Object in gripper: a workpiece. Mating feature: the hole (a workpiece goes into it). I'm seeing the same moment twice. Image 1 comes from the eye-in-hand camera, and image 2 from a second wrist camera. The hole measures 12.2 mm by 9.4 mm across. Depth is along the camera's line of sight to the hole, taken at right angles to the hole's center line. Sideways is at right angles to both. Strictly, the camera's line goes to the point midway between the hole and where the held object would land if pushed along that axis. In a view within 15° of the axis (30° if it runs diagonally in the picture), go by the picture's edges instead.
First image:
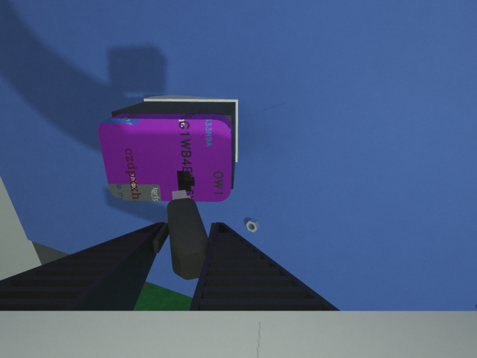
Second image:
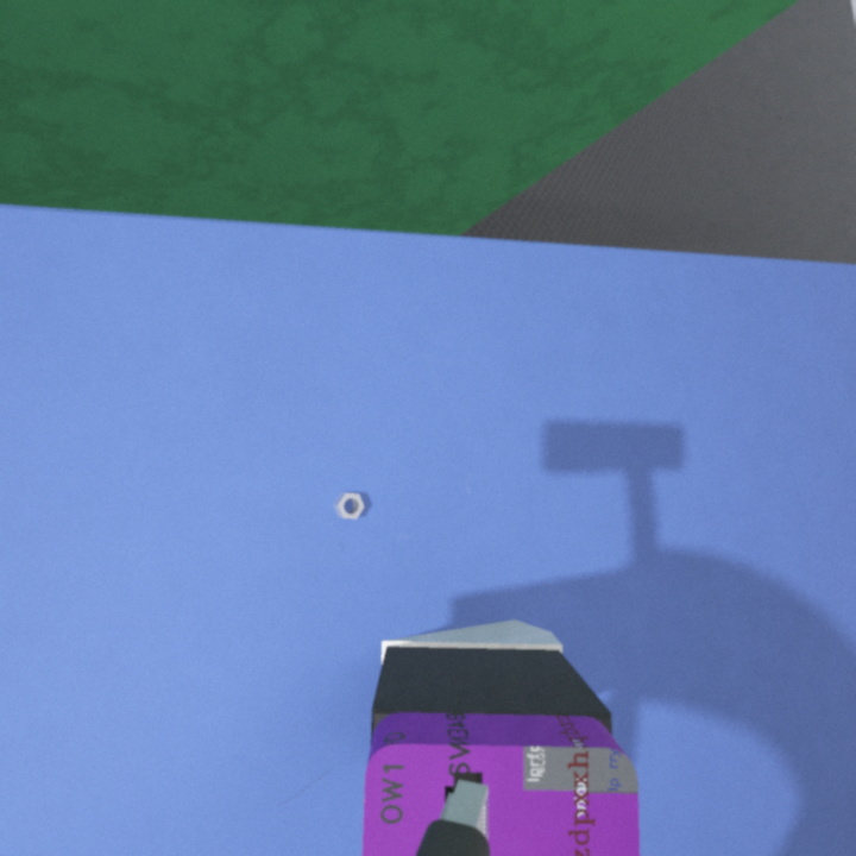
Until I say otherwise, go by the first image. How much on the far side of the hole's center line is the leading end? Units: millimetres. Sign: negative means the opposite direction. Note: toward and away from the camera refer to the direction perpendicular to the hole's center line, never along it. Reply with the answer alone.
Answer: 4.8
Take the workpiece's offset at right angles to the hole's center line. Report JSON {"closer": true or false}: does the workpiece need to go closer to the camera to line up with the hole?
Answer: {"closer": true}
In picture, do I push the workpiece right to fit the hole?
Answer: No
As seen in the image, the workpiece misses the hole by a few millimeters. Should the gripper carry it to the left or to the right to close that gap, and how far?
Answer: To the left, 2.6 mm
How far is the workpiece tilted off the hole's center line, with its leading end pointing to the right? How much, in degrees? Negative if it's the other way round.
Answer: -13.4
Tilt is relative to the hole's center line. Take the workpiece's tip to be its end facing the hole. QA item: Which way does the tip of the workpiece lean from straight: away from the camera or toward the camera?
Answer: The tip leans 12.1° away from the camera.
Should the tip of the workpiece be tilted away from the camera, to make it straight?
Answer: No
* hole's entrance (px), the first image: (184, 181)
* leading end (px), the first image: (179, 201)
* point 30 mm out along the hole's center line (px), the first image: (170, 207)
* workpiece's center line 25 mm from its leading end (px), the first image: (184, 223)
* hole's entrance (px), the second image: (467, 798)
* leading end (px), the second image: (473, 808)
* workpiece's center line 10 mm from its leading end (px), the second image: (463, 841)
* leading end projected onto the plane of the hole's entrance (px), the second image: (468, 775)
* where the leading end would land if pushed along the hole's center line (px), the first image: (184, 190)
